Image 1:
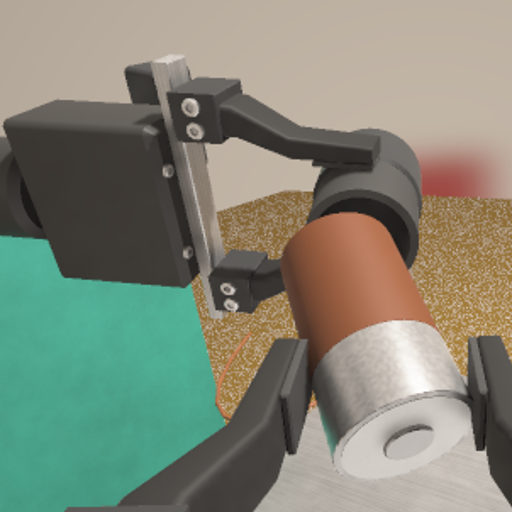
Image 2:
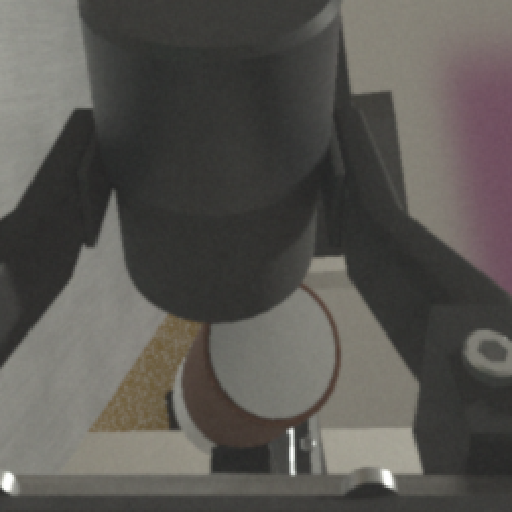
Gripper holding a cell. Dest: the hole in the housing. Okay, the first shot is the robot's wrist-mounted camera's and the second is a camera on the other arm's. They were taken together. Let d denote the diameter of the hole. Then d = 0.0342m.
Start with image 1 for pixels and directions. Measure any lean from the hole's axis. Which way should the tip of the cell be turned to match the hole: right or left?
Right

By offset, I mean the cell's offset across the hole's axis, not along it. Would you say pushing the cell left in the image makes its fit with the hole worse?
Yes

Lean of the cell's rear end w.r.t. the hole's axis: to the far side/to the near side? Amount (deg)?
far side, 8°

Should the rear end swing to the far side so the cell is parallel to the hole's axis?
no

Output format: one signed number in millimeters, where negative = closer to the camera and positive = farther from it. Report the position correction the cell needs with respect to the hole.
11.0

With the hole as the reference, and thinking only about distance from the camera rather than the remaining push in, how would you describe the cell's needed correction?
Further from the camera
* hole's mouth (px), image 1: [361, 242]
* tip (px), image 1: [338, 258]
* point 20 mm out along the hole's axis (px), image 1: [356, 272]
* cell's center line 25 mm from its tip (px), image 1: [362, 320]
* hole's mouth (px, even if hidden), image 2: [219, 238]
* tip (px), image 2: [273, 344]
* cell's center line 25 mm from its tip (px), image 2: [251, 367]
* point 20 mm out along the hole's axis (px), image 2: [221, 299]
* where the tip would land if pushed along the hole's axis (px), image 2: [276, 253]
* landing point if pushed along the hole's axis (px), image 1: [348, 210]

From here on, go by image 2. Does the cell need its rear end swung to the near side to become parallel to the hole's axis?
yes

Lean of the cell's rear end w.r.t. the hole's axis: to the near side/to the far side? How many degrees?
far side, 20°
